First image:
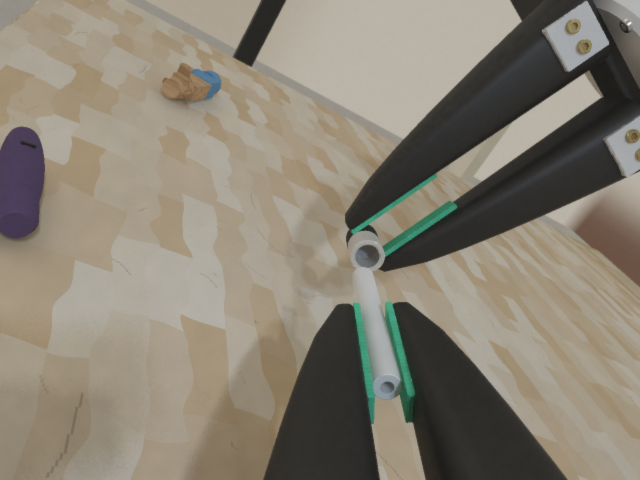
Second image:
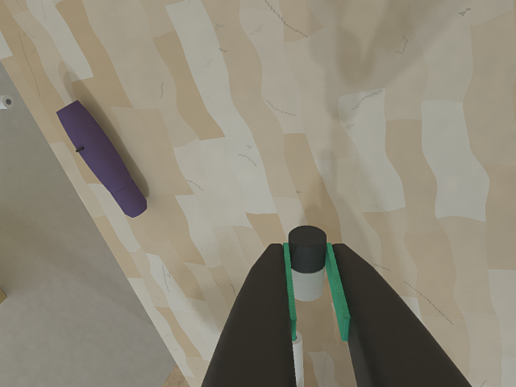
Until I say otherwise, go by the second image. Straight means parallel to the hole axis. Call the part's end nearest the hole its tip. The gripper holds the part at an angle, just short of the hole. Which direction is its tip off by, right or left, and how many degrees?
Left, 3 degrees
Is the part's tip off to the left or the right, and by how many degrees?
The left, 3°
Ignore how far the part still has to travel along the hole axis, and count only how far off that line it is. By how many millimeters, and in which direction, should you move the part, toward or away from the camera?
2.0 mm toward the camera
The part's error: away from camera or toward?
Away from the camera.
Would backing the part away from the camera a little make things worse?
Yes
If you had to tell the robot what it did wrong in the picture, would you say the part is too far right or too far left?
I'd say it's too far left.
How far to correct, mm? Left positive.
-4.3 mm
